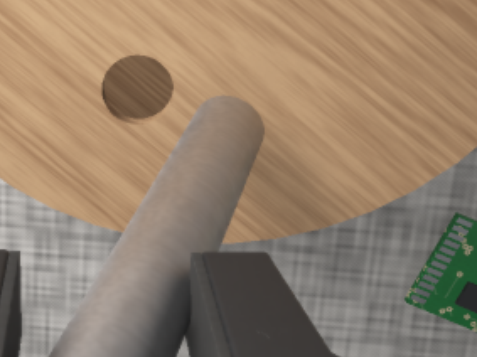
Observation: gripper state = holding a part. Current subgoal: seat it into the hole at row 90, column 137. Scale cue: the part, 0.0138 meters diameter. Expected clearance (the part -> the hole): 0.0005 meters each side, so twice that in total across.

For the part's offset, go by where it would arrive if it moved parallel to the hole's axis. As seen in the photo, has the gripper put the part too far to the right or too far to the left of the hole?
It has put it too far to the right.
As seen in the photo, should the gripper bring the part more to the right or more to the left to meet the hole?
It should bring it more to the left.
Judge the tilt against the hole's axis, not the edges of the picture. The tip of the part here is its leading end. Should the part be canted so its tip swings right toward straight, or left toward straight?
Left
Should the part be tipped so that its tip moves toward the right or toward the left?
Its tip should move toward the left.
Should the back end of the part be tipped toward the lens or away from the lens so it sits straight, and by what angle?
Toward the lens, 11°
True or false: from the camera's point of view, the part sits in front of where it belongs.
False
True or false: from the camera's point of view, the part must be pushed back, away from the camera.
False
